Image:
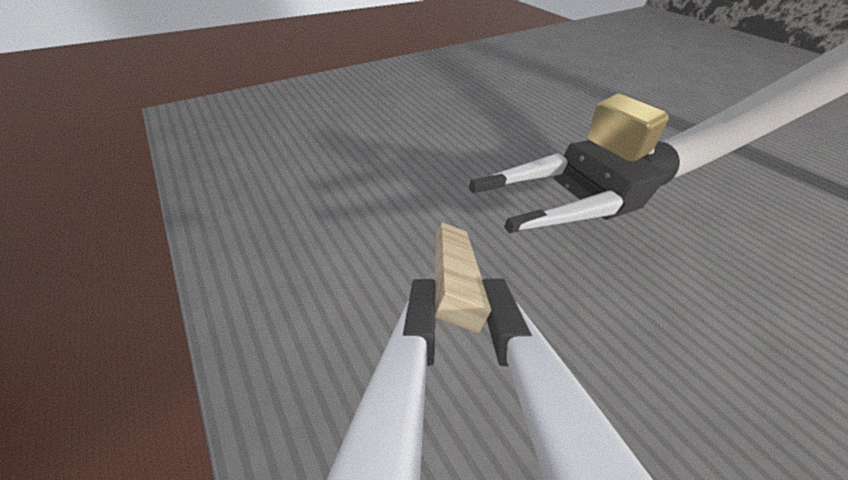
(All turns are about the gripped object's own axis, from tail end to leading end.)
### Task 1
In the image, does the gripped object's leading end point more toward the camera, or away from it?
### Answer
away
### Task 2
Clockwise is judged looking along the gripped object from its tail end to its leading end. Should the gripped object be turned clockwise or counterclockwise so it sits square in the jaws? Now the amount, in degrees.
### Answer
counterclockwise, 22°
